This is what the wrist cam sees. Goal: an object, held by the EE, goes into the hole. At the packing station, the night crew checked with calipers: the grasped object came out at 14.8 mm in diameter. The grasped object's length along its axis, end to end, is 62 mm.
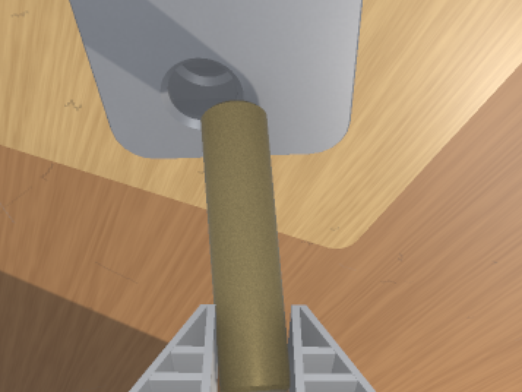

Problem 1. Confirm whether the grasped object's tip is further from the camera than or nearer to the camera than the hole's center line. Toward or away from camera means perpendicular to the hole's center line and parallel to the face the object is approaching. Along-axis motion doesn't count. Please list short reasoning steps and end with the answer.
Tip at (233, 116), hole at (202, 96)
Gap along the axis ≈ 2.5 mm
Pushed straight in, it lands at (233, 108)
Its miss has a component of 9.5 px further from the camera
Scale that way ≈ 3.81 px/mm
Offset = 9.5 / 3.81 = 2.5 mm
=> further

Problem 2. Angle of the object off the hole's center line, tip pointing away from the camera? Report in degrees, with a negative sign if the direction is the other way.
-20

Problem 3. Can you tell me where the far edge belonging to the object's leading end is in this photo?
(230, 131)

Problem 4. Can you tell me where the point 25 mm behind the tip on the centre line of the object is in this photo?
(242, 223)

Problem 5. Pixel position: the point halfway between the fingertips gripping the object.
(253, 326)
